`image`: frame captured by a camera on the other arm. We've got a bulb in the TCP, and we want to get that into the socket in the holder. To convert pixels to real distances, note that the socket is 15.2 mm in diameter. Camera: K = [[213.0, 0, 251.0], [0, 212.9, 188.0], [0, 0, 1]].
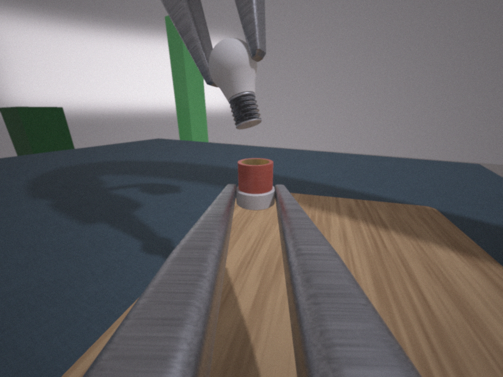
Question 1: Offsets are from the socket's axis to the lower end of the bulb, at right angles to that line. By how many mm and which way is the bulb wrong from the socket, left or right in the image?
3.2 mm left
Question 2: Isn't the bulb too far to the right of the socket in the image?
No
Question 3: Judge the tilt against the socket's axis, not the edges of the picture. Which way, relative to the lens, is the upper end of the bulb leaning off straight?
Away from the lens
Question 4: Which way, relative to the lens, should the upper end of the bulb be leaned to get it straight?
Toward the lens
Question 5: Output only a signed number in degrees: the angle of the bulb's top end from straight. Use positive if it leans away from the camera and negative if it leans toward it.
15.7
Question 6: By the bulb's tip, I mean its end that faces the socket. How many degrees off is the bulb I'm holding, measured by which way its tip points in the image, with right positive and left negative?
15.1°
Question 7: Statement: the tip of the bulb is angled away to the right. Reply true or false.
true
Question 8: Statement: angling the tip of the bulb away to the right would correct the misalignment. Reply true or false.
false
